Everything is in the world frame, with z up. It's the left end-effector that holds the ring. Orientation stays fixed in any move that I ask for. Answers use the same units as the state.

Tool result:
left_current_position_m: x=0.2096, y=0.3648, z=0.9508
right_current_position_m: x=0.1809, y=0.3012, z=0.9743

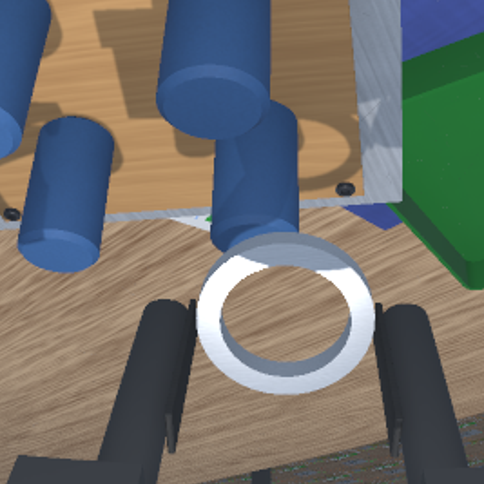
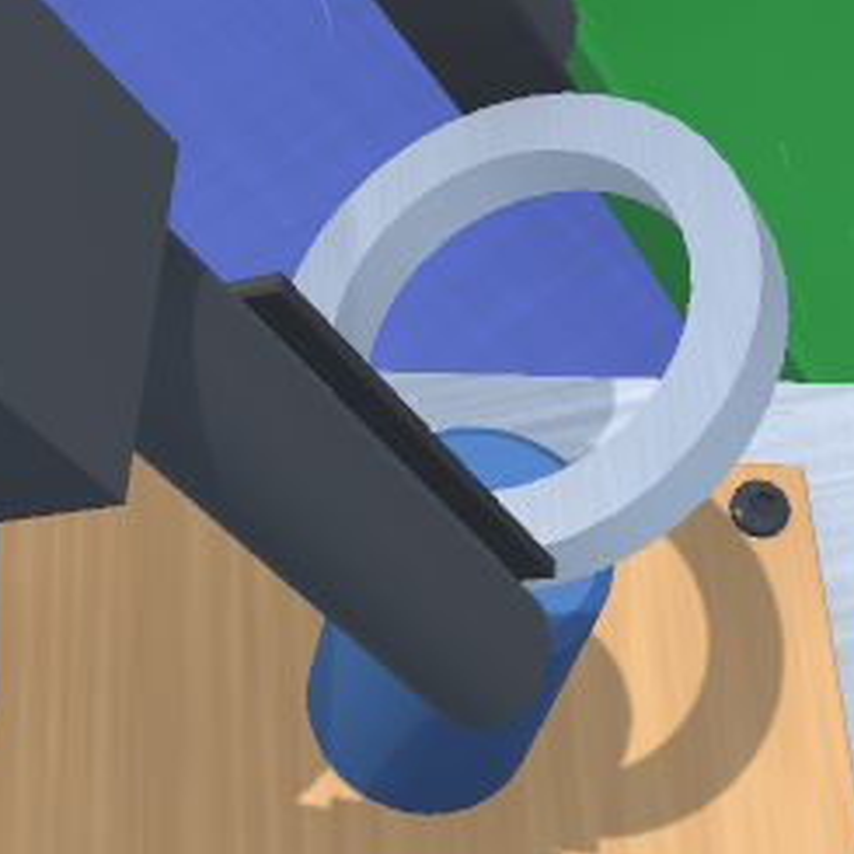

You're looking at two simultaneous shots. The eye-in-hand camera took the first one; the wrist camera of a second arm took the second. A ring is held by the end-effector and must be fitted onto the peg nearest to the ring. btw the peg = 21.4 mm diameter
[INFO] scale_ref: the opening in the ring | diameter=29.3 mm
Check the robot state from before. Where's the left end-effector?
x=0.2096, y=0.3648, z=0.9508
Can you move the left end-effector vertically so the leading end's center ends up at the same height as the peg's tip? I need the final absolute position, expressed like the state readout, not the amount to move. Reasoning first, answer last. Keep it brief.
Now at x=0.2096, y=0.3648, z=0.9508
Move by x=0.0000, y=0.0000, z=-0.0171
x: 0.2096 + 0.0000 = 0.2096
y: 0.3648 + 0.0000 = 0.3648
z: 0.9508 - 0.0171 = 0.9337
Answer: x=0.2096, y=0.3648, z=0.9337
